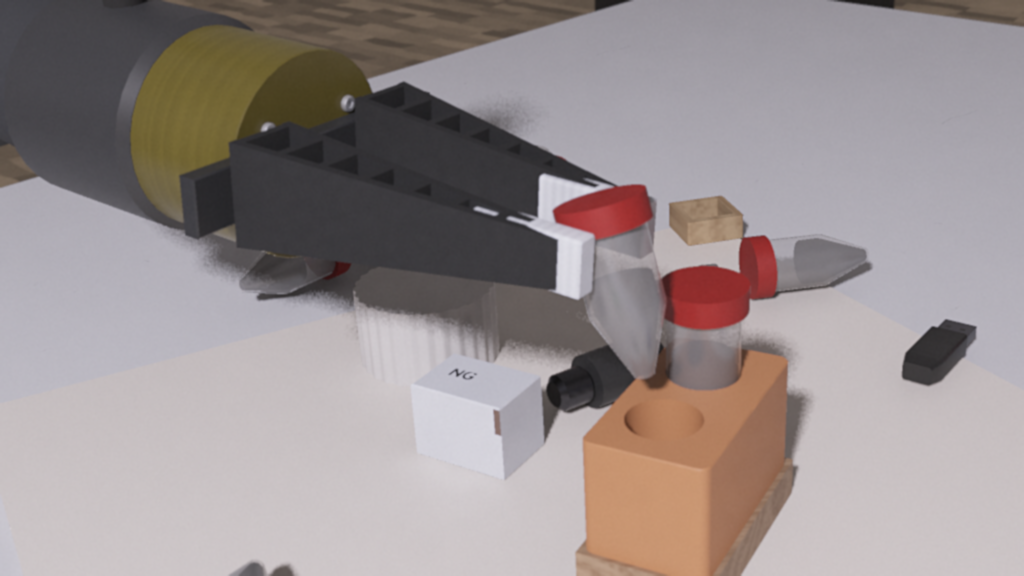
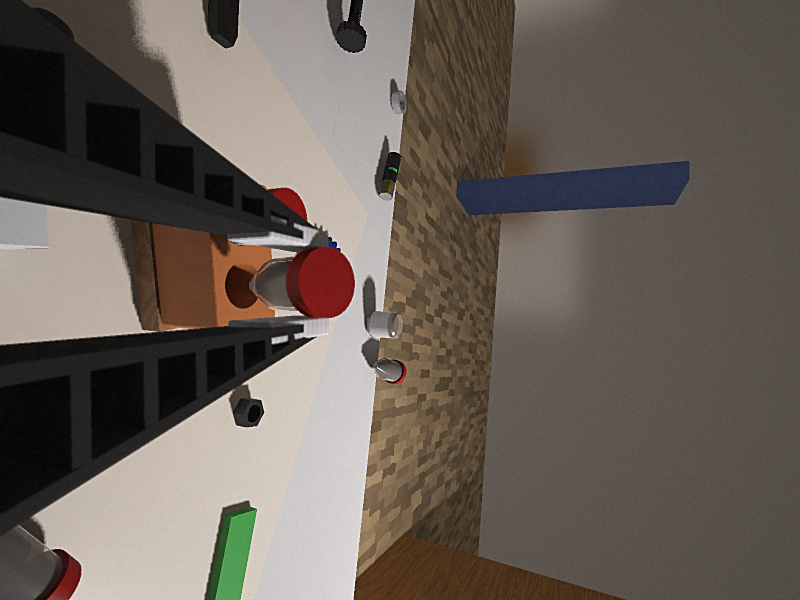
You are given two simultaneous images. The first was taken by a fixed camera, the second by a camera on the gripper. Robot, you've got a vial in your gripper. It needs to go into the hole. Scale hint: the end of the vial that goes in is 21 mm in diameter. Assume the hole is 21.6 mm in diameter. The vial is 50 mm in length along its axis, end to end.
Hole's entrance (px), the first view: (663, 419)
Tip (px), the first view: (644, 375)
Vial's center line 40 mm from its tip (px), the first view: (608, 233)
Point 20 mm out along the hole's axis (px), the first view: (663, 353)
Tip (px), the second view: (254, 285)
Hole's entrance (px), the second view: (243, 285)
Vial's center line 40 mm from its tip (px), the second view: (311, 283)
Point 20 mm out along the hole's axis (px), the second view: (278, 286)
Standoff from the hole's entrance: 12 mm
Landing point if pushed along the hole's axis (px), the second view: (234, 284)
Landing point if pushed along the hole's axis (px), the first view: (645, 413)

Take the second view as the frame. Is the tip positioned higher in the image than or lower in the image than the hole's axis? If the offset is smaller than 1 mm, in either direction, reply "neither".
neither

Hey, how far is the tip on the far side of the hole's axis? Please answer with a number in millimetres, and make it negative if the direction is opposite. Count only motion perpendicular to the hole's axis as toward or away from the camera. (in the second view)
-6

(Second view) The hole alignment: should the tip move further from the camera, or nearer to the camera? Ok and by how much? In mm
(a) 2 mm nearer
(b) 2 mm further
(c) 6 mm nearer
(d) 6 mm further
d

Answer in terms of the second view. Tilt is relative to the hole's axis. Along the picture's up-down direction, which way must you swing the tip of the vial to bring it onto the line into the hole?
Upward

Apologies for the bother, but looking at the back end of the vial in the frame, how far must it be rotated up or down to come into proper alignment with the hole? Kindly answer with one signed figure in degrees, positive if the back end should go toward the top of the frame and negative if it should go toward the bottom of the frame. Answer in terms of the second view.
-2°

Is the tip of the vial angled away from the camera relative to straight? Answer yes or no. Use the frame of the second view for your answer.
yes

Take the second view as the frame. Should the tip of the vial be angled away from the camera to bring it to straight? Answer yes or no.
no

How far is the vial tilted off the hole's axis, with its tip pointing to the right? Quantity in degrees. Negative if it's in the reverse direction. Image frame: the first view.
13
